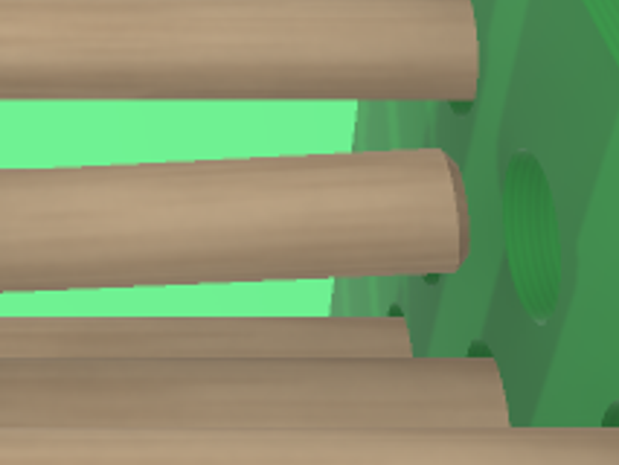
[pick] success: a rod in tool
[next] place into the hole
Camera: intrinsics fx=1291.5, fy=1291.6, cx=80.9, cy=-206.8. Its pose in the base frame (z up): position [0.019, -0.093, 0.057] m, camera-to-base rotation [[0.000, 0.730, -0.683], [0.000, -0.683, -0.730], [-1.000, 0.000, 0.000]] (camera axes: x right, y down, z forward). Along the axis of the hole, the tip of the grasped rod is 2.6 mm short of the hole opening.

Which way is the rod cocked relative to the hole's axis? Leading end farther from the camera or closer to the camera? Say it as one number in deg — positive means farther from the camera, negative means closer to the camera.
-5

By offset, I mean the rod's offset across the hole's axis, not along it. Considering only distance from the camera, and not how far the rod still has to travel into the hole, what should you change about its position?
Move it closer to the camera

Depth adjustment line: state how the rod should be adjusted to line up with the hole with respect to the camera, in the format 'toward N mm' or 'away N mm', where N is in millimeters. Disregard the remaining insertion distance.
toward 3.5 mm

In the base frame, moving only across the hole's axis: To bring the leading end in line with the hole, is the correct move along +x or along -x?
+x

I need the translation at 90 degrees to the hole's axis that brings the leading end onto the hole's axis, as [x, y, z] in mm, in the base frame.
[2.7, 2.7, 0.0]

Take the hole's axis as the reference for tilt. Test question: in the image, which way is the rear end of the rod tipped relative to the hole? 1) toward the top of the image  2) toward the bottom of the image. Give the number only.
2

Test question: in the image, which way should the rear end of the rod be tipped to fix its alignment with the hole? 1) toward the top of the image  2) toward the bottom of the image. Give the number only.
1

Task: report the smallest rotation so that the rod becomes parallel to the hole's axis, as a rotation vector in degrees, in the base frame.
[-6, 0, 0]

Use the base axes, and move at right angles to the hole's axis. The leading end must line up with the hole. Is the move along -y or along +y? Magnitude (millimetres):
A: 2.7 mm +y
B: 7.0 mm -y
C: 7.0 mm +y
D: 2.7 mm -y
A

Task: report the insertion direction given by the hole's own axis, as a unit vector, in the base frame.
[0.00, 0.00, -1.00]
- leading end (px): (459, 208)
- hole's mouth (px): (530, 234)
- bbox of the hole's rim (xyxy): [503, 148, 560, 323]
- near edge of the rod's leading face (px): (467, 208)
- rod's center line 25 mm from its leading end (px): (5, 230)
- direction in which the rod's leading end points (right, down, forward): [0.99, -0.07, -0.08]
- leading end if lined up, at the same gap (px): (480, 234)
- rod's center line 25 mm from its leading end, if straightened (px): (1, 208)
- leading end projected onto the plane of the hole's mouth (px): (506, 208)
